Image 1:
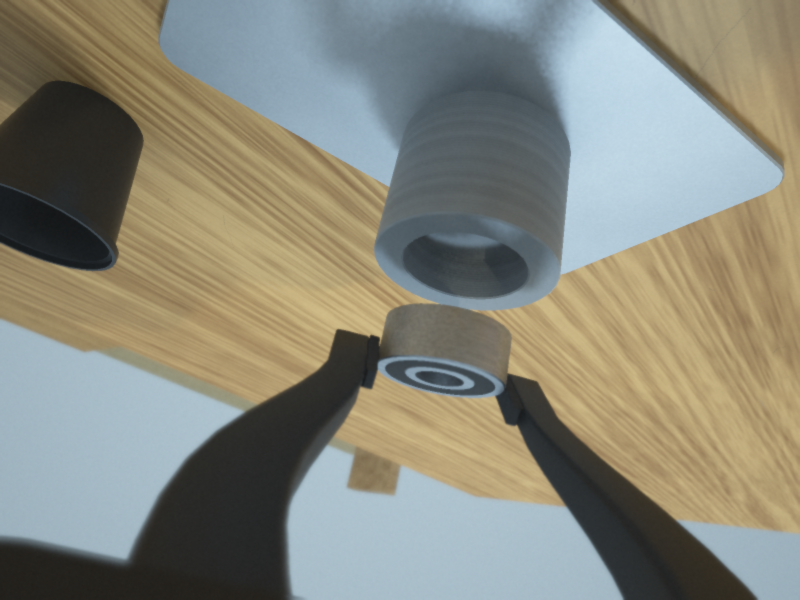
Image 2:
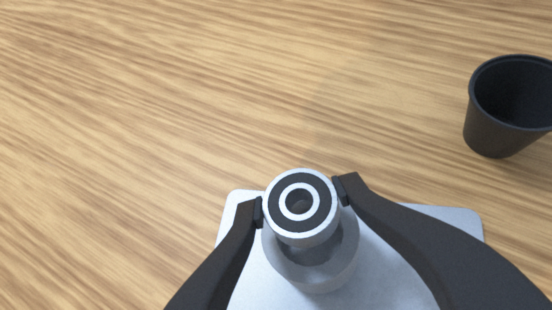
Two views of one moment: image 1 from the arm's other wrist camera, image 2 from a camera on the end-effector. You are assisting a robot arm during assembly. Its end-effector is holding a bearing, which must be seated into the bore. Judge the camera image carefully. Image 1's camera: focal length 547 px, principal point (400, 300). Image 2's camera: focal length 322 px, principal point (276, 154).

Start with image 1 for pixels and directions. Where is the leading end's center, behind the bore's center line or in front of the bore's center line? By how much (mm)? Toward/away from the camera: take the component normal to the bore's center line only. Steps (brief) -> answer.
Image 1: leading end at (447, 329), bore at (464, 268)
Image 2: leading end at (303, 212), bore at (308, 231)
Let g be the gap along the axis, d the offset away from image 1's camera, and s the offset to the right in image 1
s ≈ -1.2 mm
In image 1 it looks 13.7 mm out along the axis: 0.87 g + 0.5 d = 13.7
In image 2 it looks 7.2 mm out along the axis: 0.29 g + 0.95 d - 0.08 s = 7.2
Solving: g = 13.9 mm, d = 3.2 mm
=> behind, 3.2 mm

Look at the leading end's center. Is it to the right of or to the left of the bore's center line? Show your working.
Leading end at (447, 329), bore at (464, 268)
Gap along the axis ≈ 14.0 mm
Pushed straight in, it lands at (457, 274)
Its miss has a component of 5.2 px to the left
Scale that way ≈ 4.42 px/mm
Offset = 5.2 / 4.42 = 1.2 mm
=> left

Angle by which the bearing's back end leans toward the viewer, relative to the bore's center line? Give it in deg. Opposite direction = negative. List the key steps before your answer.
If it were straight, the bearing would be seen about 67° from end-on
It's seen about 70° from end-on
Its back end leans 70 - 67 = 3° away from the viewer, so its leading end points toward the viewer
=> -3
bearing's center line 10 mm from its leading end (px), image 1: (440, 373)
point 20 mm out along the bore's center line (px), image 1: (449, 351)
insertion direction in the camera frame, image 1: [0.20, -0.88, 0.43]
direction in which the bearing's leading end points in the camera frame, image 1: [0.19, -0.90, 0.38]
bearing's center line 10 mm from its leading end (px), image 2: (299, 202)
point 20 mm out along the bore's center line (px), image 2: (302, 216)
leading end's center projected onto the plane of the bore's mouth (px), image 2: (307, 223)
